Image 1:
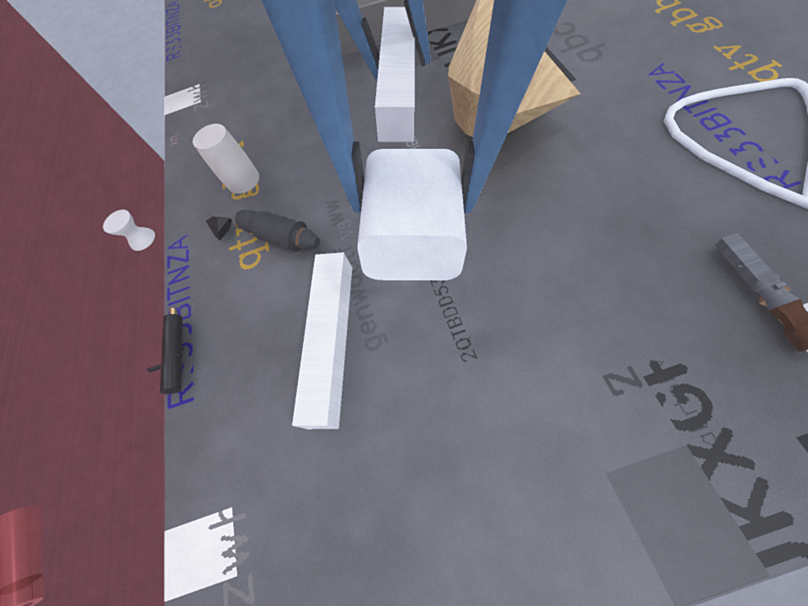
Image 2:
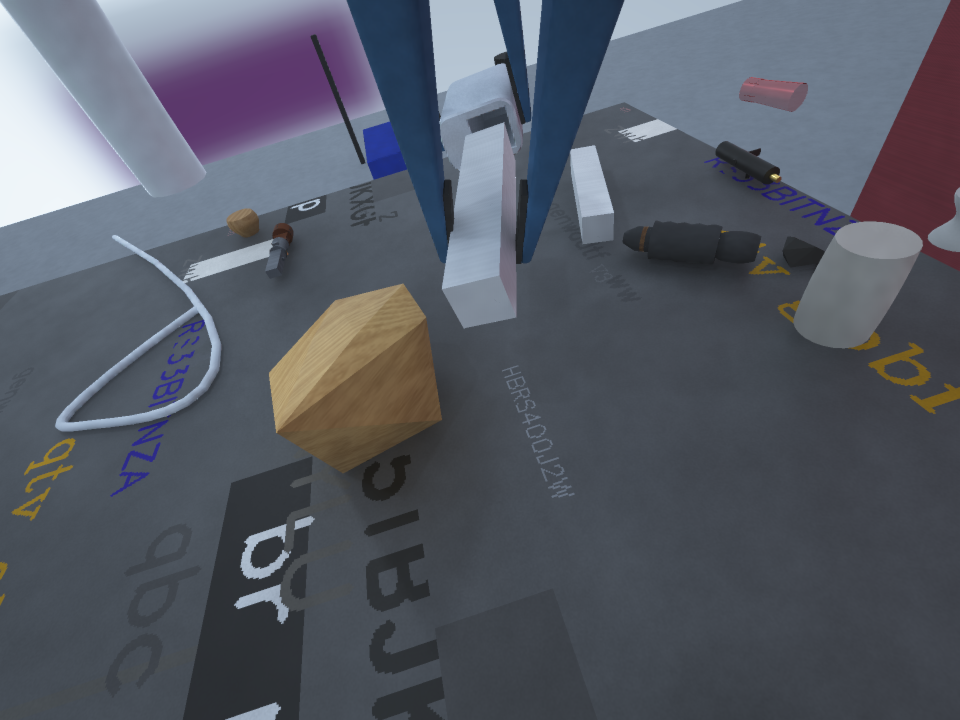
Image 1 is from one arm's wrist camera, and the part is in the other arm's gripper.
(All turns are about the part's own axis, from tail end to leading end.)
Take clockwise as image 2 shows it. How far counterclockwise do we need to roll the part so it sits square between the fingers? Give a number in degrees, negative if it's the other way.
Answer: -19
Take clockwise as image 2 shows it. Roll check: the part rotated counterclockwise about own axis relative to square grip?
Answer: yes
